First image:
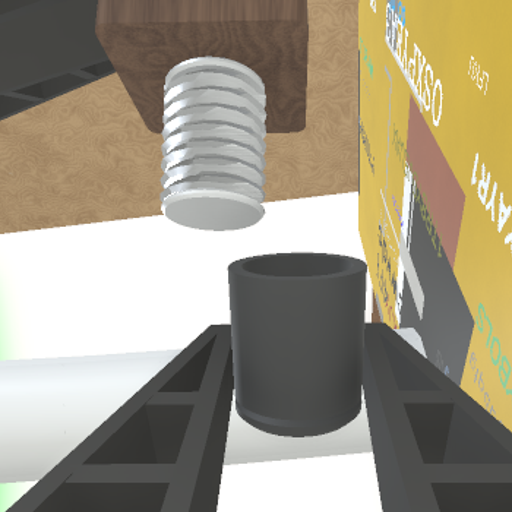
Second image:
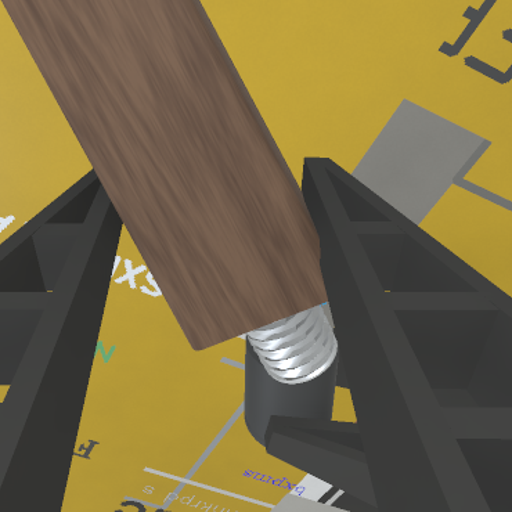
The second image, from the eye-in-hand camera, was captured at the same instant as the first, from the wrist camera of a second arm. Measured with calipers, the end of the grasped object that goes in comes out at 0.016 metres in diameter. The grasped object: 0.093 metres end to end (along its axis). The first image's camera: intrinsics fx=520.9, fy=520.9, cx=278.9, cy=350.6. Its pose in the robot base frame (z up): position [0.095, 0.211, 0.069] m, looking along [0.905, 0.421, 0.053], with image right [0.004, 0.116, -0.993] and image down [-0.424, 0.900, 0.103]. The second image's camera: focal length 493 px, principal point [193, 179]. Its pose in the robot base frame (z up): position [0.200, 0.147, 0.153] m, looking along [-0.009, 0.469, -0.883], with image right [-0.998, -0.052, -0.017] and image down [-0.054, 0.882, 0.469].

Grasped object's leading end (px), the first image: [213, 215]
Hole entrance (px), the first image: [297, 264]
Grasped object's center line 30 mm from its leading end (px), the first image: [216, 29]
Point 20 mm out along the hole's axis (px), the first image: [295, 124]
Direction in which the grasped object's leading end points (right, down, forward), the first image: [-0.01, 1.00, -0.09]
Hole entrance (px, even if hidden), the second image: [291, 341]
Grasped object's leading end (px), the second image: [301, 354]
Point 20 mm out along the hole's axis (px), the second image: [296, 268]
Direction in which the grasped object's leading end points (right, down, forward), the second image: [0.46, 0.83, 0.31]
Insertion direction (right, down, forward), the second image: [0.03, 0.92, 0.38]
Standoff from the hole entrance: 7.6 mm
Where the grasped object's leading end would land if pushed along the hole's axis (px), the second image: [299, 382]
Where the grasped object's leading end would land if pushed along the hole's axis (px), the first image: [216, 265]

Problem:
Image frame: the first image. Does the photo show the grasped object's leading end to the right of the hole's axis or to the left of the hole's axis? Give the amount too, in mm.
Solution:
Left, 12.6 mm

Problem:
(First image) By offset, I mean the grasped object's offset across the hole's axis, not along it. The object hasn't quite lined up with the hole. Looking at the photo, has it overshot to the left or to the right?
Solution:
It has overshot to the left.

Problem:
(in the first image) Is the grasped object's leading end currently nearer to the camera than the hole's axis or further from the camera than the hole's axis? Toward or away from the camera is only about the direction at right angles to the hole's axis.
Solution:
Further

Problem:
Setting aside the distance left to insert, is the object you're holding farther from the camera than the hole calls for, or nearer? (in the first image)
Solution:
Farther

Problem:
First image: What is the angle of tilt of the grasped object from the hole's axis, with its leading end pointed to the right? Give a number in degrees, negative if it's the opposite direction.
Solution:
-3

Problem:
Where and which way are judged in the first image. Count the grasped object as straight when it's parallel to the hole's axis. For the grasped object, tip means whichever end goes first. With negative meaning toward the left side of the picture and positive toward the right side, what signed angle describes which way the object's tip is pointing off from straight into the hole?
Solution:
-3°

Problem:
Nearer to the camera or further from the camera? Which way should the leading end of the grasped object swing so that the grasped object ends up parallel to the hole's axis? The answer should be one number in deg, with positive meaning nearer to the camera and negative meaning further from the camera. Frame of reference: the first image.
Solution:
-26

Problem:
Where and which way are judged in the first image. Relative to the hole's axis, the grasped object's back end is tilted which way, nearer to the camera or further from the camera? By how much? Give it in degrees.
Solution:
Further, 26 degrees
